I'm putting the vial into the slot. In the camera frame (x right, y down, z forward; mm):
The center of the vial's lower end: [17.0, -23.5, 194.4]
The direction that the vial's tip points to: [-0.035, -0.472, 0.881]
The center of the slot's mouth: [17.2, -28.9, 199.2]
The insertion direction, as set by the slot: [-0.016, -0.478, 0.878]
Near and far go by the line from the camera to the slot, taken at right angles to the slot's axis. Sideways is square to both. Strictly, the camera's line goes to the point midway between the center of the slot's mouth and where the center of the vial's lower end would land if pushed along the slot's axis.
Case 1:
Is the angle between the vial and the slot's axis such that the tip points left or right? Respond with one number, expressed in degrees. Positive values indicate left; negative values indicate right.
1
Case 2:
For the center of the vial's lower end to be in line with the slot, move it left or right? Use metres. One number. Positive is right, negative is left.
0.001
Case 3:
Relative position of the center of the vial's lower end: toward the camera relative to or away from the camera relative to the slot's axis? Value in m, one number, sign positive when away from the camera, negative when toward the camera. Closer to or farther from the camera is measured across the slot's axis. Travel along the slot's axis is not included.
0.002
